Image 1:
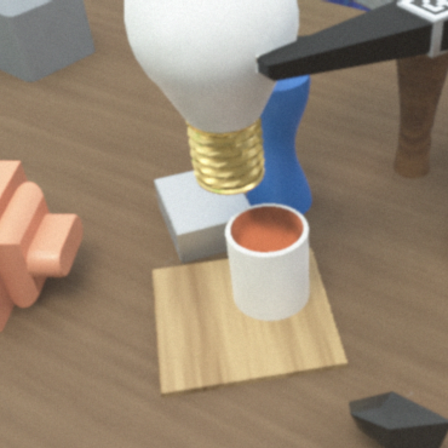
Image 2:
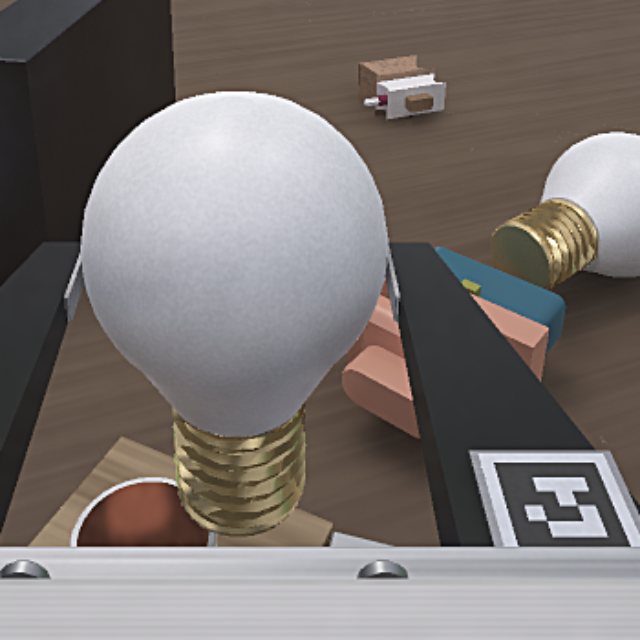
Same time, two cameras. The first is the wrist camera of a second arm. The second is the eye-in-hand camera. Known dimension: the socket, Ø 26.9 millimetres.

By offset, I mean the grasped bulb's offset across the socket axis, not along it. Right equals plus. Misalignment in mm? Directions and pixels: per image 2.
20.1 mm
